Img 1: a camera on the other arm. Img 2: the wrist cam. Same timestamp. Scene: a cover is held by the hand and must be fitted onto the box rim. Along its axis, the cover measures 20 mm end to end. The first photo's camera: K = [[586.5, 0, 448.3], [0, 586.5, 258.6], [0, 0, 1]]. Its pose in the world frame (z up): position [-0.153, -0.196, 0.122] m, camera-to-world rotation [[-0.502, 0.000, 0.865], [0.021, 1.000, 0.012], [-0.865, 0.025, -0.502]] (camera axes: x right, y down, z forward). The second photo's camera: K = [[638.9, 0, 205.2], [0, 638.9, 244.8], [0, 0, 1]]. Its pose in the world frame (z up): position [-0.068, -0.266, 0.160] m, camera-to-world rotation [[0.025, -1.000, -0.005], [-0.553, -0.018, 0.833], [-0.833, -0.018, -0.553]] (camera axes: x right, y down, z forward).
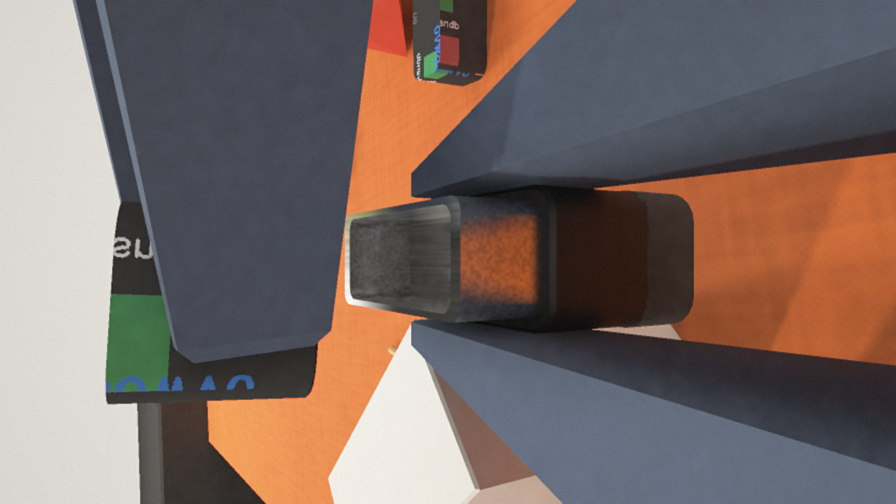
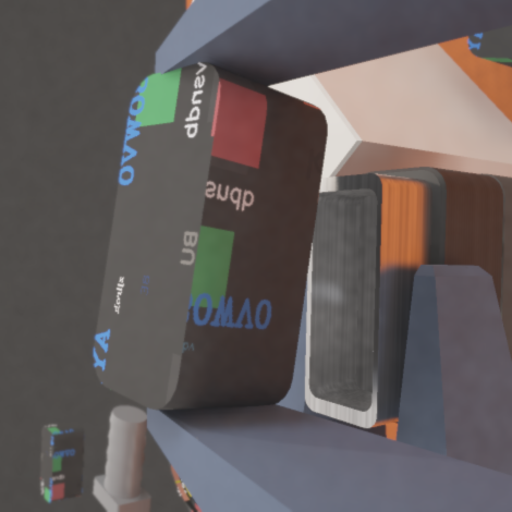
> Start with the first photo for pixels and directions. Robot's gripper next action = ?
Swing the cover's back end 4 degrees down in the image and 6 degrees toward the camera, pivoting on its leading end. Turn it 3 degrees counterclockwise, as seen from its back end. Move the cover 5 mm up in the image and 7 mm toward the camera. Then slide it straight on.
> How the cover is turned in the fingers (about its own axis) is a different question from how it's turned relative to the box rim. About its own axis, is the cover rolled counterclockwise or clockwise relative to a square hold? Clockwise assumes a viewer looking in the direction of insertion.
clockwise
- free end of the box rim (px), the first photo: (391,259)
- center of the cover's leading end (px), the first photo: (290,293)
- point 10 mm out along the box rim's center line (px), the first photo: (323,259)
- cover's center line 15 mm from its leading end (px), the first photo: (174,288)
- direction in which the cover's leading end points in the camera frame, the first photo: [0.91, 0.06, 0.40]
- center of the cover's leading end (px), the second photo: (260,250)
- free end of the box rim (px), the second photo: (341,297)
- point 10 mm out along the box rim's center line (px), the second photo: (293,299)
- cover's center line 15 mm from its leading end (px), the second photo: (181,237)
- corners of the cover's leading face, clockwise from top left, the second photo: (236,114), (334,100), (289,414), (197,378)
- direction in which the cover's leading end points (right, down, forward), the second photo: [0.77, 0.13, 0.62]
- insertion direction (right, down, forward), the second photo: [0.82, 0.02, 0.57]
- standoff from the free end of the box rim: 13 mm
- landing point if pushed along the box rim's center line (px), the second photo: (319,251)
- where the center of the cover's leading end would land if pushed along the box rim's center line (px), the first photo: (372,290)
